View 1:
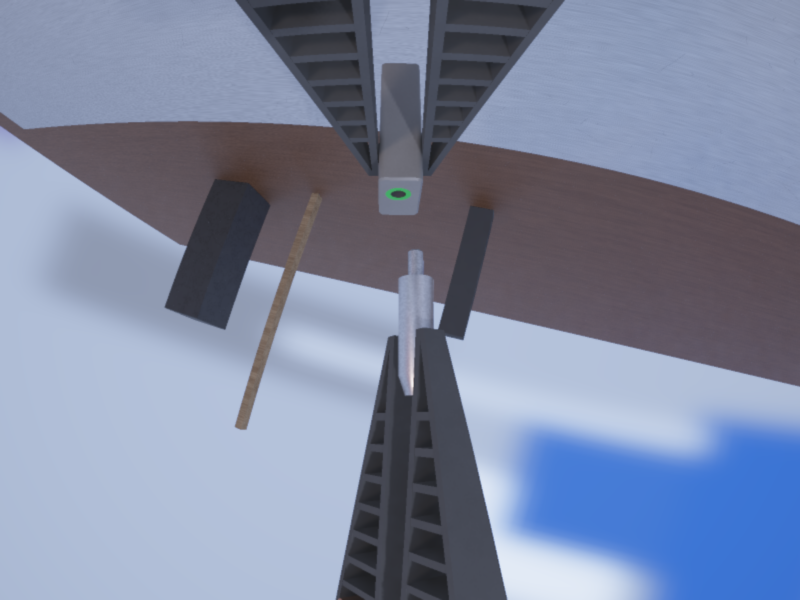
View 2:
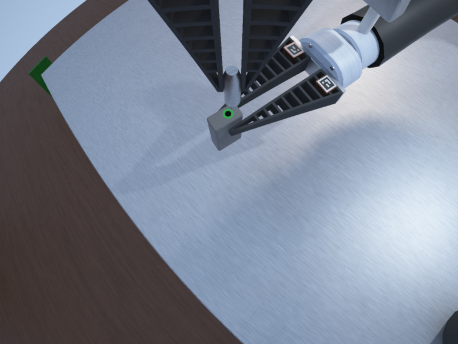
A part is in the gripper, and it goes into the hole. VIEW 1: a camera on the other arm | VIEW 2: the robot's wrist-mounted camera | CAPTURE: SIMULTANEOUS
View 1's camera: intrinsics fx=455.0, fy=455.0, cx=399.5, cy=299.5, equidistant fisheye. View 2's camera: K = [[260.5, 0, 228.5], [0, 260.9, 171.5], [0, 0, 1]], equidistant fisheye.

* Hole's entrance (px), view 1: [398, 194]
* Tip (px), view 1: [415, 250]
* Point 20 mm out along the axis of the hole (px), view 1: [398, 242]
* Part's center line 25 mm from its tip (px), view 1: [416, 318]
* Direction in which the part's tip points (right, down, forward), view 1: [0.00, -0.97, 0.26]
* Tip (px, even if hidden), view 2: [232, 106]
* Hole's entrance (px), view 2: [228, 113]
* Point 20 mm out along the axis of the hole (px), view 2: [227, 103]
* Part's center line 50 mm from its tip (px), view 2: [231, 71]
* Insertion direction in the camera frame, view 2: [0.02, 0.22, 0.98]
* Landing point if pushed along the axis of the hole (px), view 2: [232, 118]
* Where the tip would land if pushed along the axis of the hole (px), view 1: [414, 193]
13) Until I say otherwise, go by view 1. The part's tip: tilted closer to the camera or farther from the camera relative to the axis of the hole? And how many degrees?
0°
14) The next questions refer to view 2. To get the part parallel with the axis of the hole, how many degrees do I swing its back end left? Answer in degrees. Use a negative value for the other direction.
0
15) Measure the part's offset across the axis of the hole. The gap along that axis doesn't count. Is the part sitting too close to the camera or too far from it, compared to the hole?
Too close
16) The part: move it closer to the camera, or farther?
Farther
